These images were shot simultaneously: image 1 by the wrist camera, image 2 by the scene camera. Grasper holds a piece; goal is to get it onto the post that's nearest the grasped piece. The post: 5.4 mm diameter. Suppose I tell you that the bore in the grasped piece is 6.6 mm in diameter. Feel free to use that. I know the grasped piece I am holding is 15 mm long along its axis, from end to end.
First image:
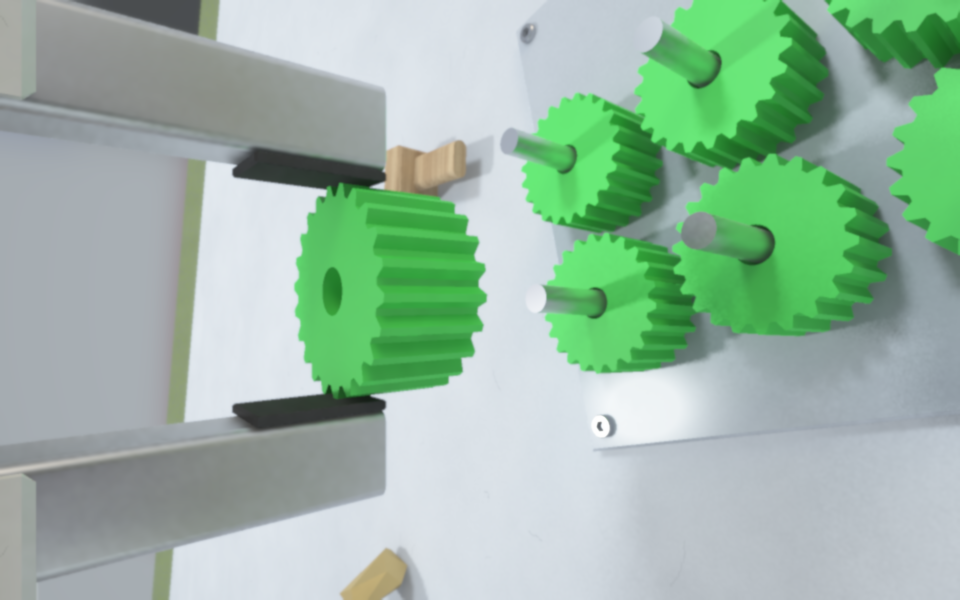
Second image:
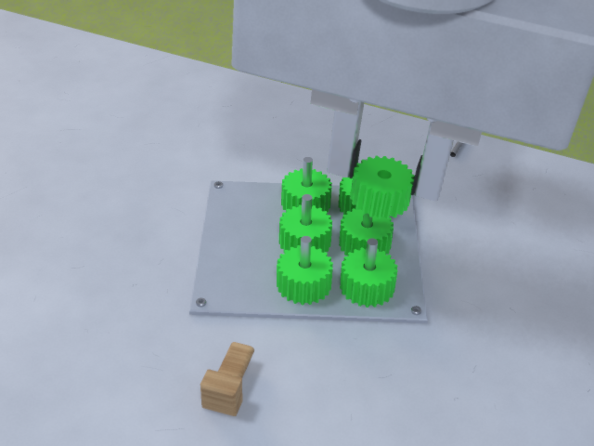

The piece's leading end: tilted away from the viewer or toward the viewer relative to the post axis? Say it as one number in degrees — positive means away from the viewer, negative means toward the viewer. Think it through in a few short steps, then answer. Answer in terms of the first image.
Leading end at [427, 292]
10 mm back along its center line: [367, 291]
If it were straight, that would be at [367, 287]
The difference has a component of 0.0 px toward the viewer
At about 3.28 px/mm, that's 0.0 / 3.28 = 0.0 mm
Its back end leans asin(0.0 / 10) = 0° that way
=> 0

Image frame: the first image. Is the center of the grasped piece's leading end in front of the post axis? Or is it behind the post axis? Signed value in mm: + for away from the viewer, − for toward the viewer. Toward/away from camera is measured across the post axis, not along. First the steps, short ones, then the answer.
The first image: leading end at [427, 292], post at [535, 298]
The second image: leading end at [379, 199], post at [372, 241]
Let g be the gap along the axis, d the offset away from the first image's camera, and s the offset downward in the first image
s ≈ 0.5 mm
In the first image it looks 16.5 mm out along the axis: 0.71 g + 0.7 d = 16.5
In the second image it looks 20.8 mm out along the axis: 0.75 g - 0.65 d - 0.15 s = 20.8
Solving: g = 25.7 mm, d = -2.5 mm
=> -2.5

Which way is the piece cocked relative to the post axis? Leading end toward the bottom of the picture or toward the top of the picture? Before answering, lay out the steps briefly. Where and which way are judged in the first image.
Leading end at [427, 292]
10 mm back along its center line: [367, 291]
If it were straight, that would be at [367, 287]
The difference has a component of 4.0 px toward the bottom of the picture
At about 7.09 px/mm, that's 4.0 / 7.09 = 0.6 mm
Its back end leans asin(0.6 / 10) = 3° that way, so its leading end points toward the top of the picture
=> up
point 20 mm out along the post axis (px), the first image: [448, 291]
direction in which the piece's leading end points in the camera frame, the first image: [0.78, 0.00, 0.62]
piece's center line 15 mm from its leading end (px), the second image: [384, 174]
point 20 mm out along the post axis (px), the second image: [376, 211]
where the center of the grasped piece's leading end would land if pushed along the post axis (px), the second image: [374, 238]
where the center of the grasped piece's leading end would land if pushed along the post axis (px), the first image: [545, 301]
